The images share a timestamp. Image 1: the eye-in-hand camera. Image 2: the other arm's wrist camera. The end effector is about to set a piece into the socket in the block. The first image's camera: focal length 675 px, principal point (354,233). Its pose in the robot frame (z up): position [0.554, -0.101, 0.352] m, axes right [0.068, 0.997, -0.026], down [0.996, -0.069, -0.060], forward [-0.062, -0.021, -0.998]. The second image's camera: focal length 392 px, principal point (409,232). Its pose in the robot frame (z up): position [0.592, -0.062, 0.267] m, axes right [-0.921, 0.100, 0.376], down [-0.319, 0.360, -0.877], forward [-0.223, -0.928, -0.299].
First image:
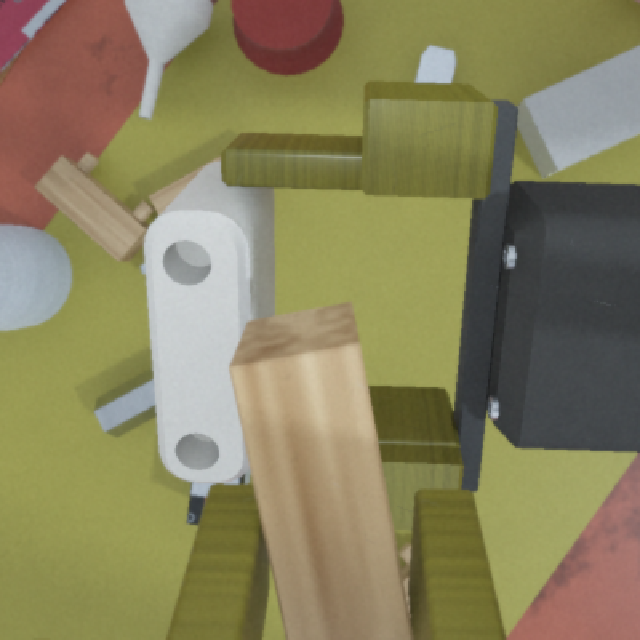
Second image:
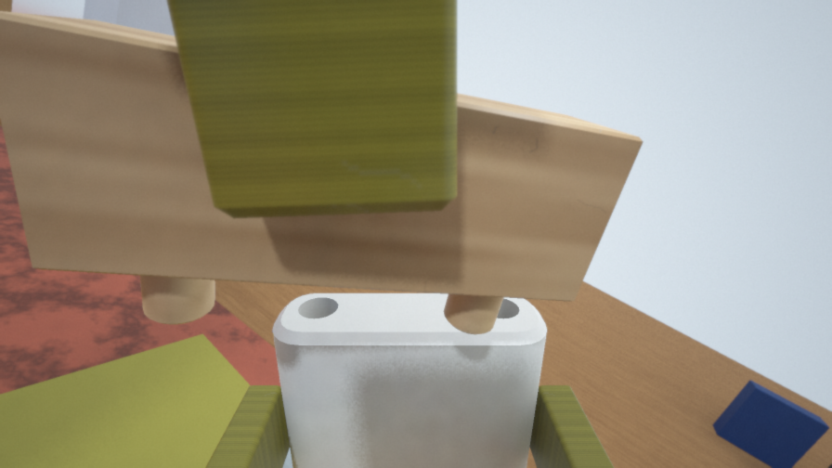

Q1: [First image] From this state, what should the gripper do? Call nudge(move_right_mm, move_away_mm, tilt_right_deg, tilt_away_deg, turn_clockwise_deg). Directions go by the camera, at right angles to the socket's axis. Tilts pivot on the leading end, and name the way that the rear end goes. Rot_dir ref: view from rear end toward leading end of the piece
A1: nudge(-28.1, -4.0, 0, 12, 11)
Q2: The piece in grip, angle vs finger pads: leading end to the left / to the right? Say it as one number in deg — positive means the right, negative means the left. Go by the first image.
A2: -3
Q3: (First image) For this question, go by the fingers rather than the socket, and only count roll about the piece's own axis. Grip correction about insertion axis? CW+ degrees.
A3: +12°
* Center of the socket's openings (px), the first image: (192,362)
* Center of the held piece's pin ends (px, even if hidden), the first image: (334,464)
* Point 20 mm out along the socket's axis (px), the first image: (163,426)
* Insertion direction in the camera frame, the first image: [0.00, -0.32, 0.95]
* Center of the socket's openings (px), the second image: (408,307)
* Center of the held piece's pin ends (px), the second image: (337,314)
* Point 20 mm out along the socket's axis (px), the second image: (408,220)
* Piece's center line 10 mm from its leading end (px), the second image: (346,251)
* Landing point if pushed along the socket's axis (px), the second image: (343,401)
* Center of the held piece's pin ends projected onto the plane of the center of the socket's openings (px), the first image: (336,412)
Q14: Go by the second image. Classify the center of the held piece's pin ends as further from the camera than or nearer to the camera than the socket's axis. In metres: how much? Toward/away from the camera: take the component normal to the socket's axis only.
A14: Nearer, 0.026 m
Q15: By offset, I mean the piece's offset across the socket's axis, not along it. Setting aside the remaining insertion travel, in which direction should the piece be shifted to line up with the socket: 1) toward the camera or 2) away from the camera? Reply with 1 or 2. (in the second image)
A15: 2
